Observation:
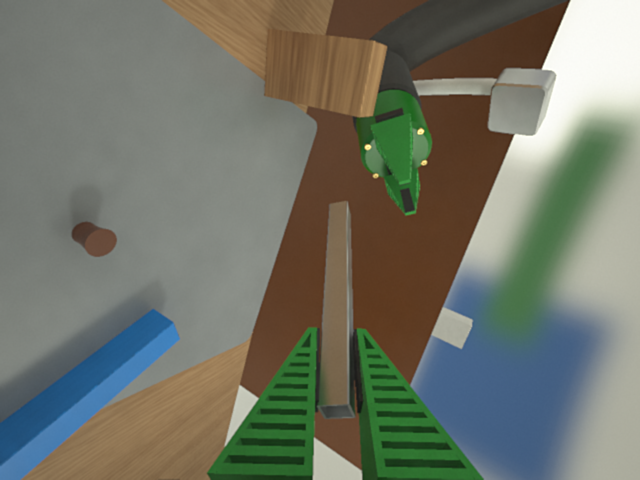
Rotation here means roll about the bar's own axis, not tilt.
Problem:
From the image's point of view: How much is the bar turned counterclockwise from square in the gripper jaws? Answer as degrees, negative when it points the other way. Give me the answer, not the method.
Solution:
16
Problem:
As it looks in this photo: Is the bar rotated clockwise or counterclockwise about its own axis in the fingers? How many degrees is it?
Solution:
counterclockwise, 16°
